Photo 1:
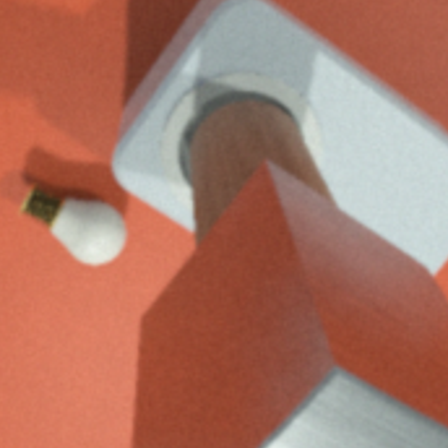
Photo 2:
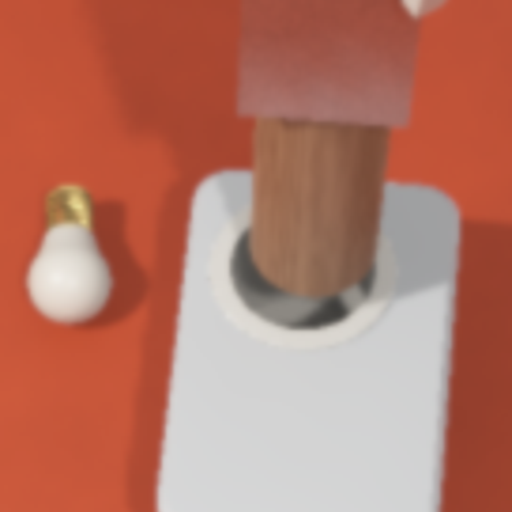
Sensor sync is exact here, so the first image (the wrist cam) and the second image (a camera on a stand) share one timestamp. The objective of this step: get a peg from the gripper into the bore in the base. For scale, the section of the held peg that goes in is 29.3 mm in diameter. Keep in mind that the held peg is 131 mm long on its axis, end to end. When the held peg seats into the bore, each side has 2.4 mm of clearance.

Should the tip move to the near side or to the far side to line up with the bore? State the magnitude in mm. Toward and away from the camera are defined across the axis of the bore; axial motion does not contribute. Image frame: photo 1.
2.0 mm to the far side
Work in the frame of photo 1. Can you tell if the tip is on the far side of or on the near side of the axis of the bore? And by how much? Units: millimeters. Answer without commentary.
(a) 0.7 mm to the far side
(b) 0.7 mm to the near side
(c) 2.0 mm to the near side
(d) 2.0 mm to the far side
c
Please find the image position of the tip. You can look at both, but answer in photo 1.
(247, 156)
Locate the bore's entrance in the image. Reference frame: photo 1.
(242, 152)
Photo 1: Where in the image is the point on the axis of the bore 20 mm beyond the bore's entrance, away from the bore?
(249, 178)
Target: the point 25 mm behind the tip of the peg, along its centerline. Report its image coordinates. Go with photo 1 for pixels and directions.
(257, 192)
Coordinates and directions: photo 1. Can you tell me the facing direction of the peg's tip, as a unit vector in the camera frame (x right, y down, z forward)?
[0.00, -0.23, 0.97]
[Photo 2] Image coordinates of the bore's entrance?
(302, 267)
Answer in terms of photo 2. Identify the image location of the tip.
(313, 242)
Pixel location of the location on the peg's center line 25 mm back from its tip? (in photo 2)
(318, 181)
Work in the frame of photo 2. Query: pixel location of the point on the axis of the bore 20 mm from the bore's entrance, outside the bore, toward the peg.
(306, 219)
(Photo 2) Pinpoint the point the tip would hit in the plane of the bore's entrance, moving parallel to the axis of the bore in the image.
(311, 265)
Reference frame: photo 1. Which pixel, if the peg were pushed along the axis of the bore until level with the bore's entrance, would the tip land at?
(244, 145)
